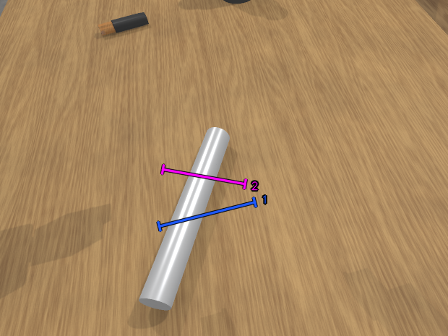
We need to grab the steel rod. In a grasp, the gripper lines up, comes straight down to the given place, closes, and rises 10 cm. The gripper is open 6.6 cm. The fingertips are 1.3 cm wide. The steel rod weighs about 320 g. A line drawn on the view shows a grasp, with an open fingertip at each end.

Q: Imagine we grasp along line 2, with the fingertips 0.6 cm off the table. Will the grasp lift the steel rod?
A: Yes
